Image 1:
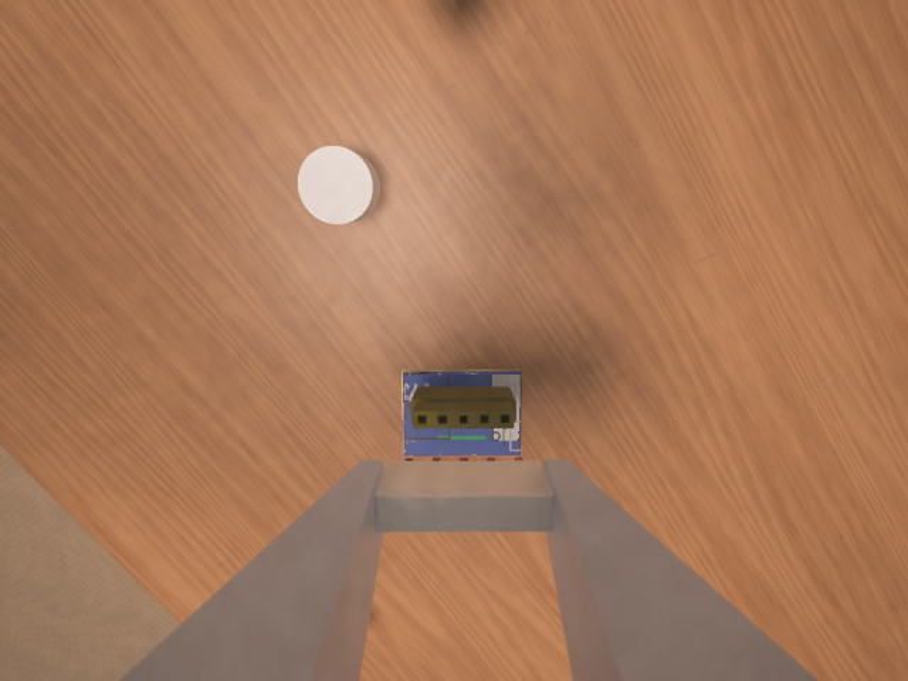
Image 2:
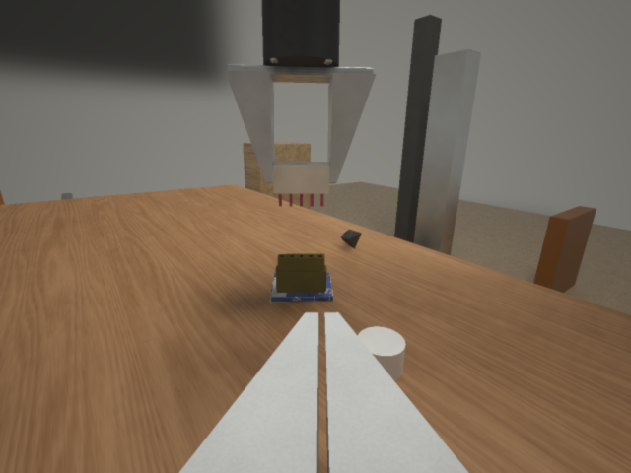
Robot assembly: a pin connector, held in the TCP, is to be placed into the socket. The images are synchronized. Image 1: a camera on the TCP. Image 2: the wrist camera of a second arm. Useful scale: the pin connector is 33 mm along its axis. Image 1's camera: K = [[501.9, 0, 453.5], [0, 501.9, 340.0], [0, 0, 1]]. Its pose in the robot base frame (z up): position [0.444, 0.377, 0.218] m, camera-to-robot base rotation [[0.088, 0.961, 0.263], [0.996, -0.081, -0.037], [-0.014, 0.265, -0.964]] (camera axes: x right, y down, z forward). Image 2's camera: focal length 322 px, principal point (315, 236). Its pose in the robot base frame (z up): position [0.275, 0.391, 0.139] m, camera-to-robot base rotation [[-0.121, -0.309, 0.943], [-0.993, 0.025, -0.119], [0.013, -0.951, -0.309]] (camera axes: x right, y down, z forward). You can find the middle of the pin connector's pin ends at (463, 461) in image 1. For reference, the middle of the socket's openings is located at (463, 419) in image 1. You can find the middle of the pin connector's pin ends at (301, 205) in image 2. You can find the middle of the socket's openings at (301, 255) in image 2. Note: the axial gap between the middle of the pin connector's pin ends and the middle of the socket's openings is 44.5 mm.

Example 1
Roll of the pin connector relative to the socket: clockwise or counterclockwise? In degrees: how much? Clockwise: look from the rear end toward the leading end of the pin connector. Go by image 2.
0°

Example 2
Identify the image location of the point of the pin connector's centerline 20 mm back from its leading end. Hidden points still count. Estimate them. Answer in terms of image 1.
(464, 489)

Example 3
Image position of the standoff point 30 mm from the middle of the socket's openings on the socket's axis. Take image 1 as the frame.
(463, 445)

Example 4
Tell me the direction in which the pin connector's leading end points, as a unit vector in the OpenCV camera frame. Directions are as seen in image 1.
[0.02, -0.12, 0.99]

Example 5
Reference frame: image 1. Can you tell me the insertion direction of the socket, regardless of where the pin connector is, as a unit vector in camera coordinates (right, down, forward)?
[0.02, -0.12, 0.99]

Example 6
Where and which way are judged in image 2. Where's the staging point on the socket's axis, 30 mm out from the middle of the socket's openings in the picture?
(301, 222)

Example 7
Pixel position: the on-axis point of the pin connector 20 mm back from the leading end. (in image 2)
(301, 180)

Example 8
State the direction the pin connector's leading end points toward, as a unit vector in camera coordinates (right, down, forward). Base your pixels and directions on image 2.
[-0.02, 0.90, 0.44]

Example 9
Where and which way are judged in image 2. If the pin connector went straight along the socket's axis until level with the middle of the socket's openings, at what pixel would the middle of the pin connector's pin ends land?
(301, 255)

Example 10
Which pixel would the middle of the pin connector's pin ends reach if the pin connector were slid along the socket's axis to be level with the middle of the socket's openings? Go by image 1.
(463, 419)

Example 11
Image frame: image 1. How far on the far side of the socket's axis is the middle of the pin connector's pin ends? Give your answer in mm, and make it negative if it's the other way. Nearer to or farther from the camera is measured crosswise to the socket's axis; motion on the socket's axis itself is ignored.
0.0
